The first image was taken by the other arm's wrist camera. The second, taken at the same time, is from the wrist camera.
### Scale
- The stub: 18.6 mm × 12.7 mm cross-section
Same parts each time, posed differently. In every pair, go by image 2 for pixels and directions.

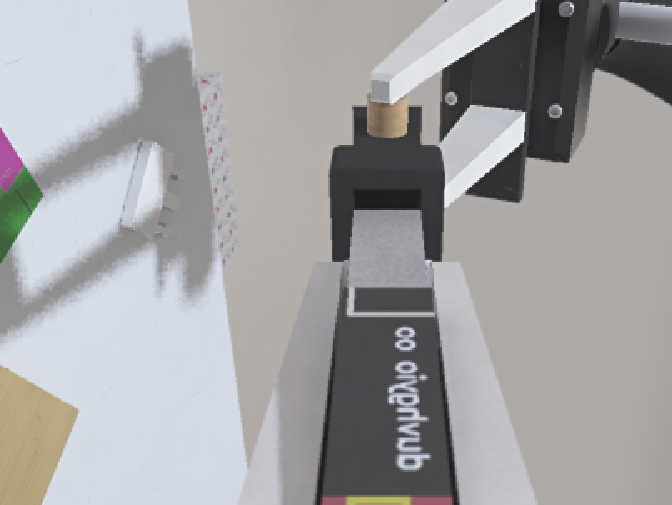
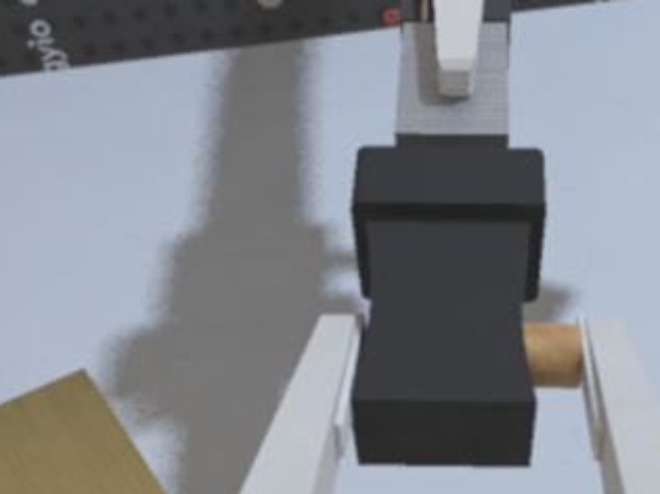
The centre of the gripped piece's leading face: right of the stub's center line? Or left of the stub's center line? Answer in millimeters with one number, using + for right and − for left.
0.0

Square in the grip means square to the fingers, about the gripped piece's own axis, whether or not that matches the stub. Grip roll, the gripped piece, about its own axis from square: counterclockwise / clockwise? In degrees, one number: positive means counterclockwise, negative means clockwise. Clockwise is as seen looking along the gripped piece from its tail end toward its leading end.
0

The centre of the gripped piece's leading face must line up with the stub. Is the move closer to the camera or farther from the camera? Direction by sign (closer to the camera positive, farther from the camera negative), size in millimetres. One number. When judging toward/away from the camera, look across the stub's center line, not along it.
0.0
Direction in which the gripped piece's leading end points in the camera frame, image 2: [0.02, -0.81, 0.59]

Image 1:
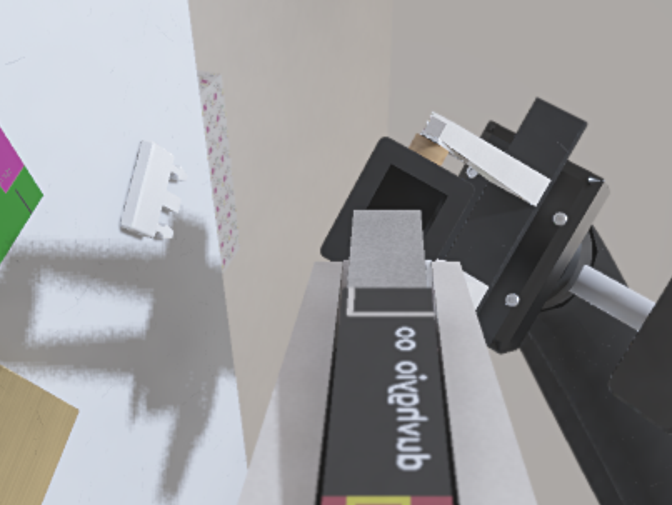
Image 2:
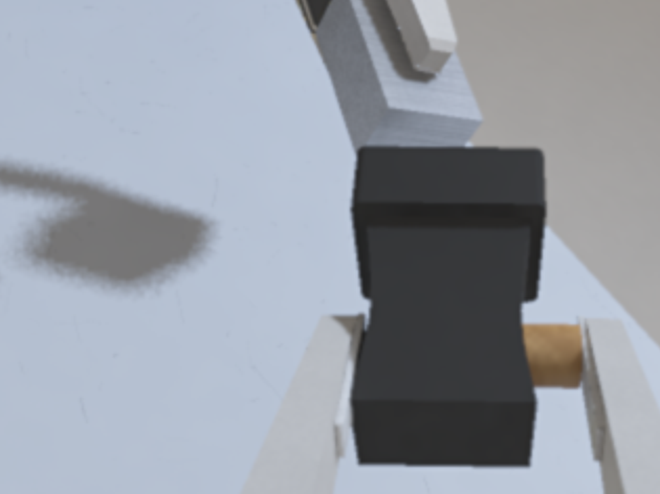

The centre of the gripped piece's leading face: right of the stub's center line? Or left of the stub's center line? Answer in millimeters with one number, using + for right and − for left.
1.4

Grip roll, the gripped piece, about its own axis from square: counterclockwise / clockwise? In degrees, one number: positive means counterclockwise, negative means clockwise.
0

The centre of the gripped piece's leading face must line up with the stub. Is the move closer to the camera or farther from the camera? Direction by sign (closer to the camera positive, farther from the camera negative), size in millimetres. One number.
-1.6
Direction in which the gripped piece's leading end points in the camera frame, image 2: [0.02, -0.81, 0.59]
